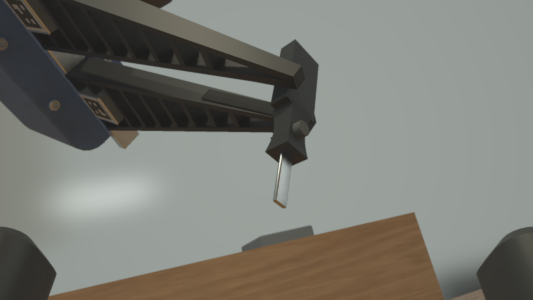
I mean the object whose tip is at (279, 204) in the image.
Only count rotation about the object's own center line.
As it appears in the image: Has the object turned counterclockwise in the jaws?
Yes

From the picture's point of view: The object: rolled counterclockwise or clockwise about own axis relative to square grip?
Counterclockwise

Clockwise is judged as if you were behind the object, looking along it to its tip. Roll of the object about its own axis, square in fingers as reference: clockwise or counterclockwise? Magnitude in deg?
Clockwise, 26°
